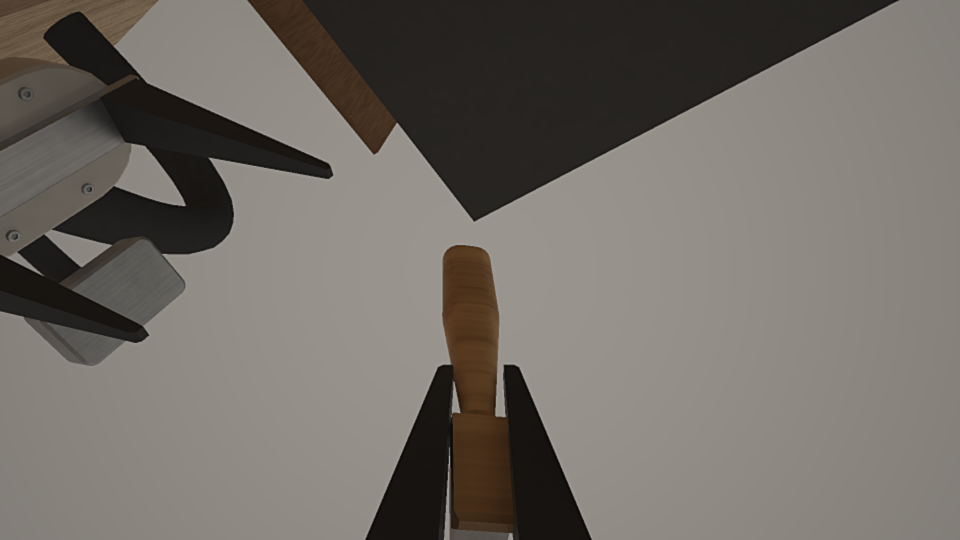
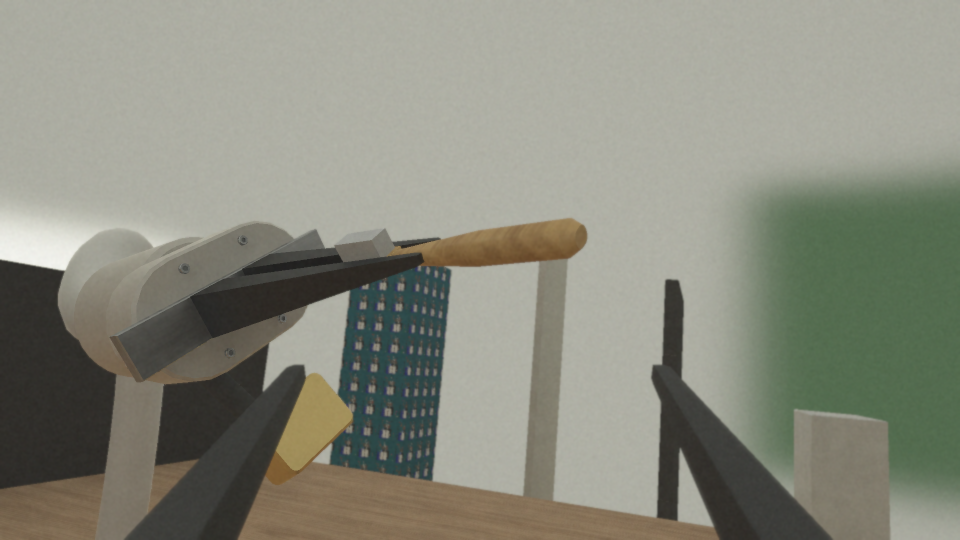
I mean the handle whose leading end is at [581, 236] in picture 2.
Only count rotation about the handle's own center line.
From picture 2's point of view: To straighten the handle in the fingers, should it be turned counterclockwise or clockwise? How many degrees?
clockwise, 9 degrees
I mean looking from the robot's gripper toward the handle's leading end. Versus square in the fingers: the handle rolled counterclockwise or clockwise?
clockwise
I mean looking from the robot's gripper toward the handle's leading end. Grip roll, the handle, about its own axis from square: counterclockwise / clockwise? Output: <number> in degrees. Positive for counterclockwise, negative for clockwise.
-9
